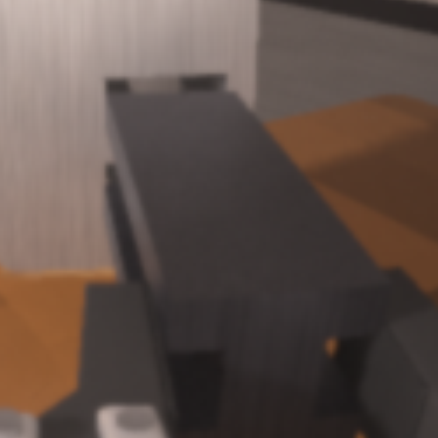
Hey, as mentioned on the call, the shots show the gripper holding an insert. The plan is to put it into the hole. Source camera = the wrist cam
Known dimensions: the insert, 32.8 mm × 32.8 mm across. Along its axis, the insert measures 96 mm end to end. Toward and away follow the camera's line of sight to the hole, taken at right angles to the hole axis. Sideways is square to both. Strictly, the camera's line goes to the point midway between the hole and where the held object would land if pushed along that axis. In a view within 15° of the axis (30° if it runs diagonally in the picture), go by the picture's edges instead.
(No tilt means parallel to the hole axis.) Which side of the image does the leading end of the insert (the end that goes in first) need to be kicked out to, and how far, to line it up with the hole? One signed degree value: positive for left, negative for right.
-1.8°

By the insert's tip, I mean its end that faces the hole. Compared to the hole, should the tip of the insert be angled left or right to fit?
Right.
